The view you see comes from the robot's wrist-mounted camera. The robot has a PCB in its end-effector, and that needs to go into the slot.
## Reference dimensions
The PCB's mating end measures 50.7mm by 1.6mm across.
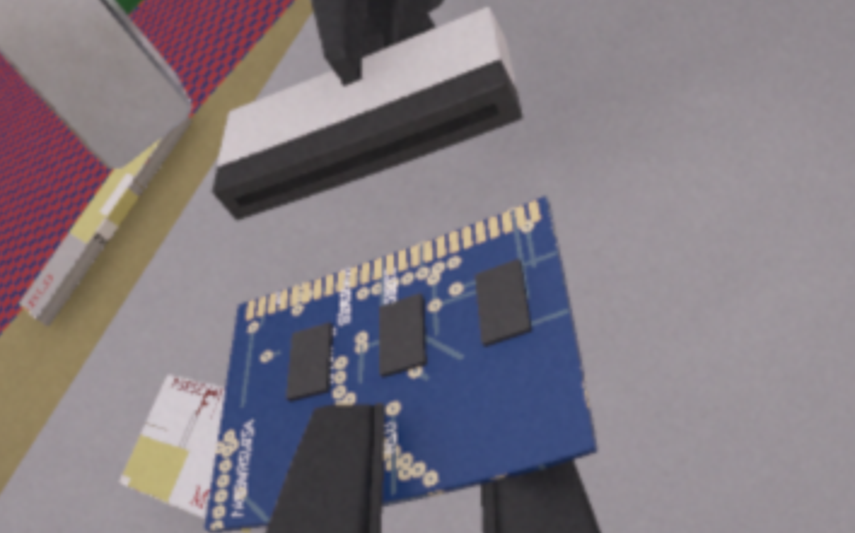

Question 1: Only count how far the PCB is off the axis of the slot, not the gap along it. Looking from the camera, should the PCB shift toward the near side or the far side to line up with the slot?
Far side

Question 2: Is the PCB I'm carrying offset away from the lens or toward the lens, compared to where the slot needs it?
It's offset toward the lens.

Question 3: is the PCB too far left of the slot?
no

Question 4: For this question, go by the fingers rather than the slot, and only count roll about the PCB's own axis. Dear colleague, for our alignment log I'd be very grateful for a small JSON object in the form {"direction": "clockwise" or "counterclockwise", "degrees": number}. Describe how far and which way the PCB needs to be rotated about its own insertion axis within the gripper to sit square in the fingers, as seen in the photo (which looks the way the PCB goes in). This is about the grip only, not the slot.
{"direction": "clockwise", "degrees": 26}

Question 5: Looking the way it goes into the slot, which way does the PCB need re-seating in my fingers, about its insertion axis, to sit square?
Clockwise

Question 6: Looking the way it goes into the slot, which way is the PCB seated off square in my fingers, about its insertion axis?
Counterclockwise

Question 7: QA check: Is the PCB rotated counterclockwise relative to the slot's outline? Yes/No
Yes

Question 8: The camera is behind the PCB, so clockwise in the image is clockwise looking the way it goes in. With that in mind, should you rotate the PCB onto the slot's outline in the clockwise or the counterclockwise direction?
Rotate it in the clockwise direction.
